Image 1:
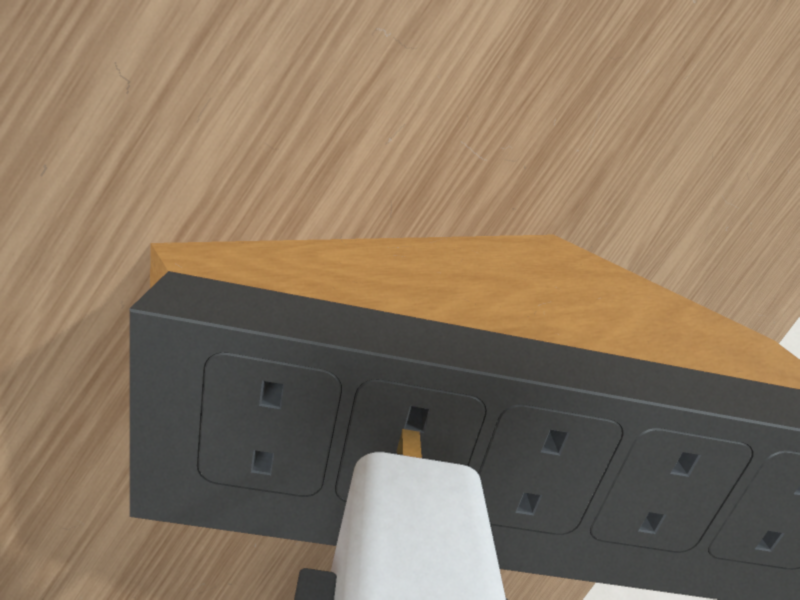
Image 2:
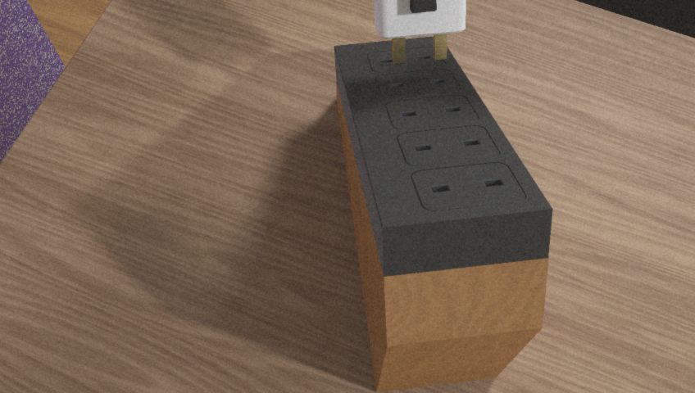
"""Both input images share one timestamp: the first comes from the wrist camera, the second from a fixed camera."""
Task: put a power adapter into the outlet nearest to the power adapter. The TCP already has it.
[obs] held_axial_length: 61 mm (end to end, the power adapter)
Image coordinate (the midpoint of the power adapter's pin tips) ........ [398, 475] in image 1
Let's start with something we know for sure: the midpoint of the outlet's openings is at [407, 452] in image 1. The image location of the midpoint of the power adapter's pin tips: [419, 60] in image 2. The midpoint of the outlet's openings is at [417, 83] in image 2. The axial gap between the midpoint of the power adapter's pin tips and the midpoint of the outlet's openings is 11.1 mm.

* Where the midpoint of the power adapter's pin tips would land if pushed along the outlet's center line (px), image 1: [397, 444]
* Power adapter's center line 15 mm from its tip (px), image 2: [419, 33]
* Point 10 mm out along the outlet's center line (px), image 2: [416, 65]
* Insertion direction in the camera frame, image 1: [-0.01, -0.42, 0.91]
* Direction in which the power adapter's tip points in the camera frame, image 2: [0.06, 0.86, 0.51]

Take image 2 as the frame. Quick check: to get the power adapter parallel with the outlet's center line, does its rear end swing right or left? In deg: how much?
0°
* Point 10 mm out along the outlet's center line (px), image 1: [408, 480]
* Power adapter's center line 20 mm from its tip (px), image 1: [399, 545]

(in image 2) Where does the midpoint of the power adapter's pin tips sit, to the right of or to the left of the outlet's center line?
Right

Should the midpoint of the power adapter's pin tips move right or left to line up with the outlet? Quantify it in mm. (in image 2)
2 mm left
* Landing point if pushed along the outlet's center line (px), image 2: [419, 80]

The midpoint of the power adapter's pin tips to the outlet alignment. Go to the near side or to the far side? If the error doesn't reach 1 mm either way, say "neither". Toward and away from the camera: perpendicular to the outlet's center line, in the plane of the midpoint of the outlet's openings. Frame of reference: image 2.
Near side

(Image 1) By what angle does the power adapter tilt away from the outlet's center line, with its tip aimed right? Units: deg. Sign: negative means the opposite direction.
0

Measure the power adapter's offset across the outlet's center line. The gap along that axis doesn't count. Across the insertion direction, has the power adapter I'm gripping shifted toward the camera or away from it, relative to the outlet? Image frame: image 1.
It has shifted toward the camera.

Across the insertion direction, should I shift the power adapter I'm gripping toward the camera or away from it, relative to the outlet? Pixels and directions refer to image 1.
I should shift it away from the camera.

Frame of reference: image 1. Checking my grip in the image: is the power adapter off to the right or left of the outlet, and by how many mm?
Left, 3 mm

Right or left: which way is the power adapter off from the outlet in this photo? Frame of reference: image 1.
It's off to the left.
